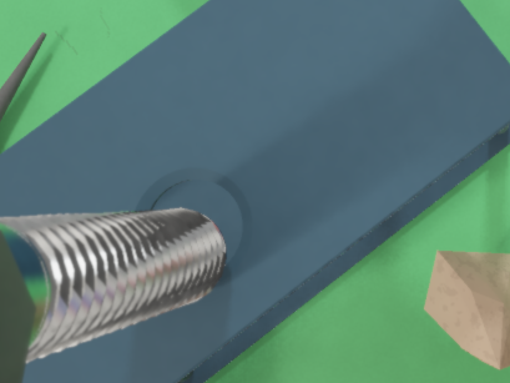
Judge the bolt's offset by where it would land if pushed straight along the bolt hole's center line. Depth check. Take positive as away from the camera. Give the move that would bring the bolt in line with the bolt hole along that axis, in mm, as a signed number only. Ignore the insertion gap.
-1

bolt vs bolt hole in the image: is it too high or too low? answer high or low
low

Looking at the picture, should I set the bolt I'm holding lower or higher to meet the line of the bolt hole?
higher

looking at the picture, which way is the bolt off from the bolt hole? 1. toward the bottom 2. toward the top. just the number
1
